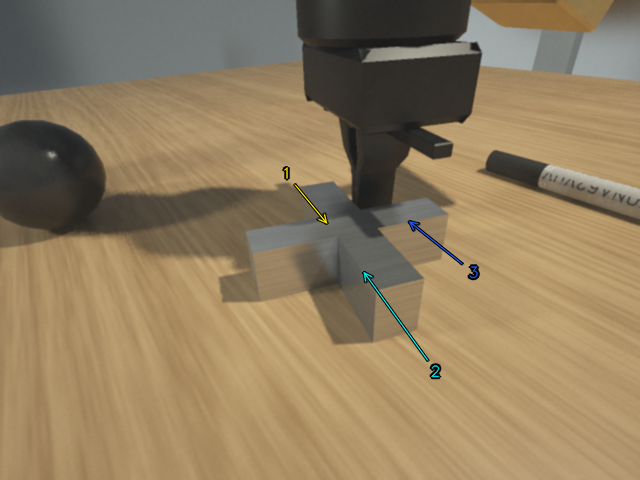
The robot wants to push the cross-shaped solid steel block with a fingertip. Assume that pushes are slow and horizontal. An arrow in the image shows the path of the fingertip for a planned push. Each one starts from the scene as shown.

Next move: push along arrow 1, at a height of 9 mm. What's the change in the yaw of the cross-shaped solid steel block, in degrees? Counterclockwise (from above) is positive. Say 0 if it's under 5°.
0

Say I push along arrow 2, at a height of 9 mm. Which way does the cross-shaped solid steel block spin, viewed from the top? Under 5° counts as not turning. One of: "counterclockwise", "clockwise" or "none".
none
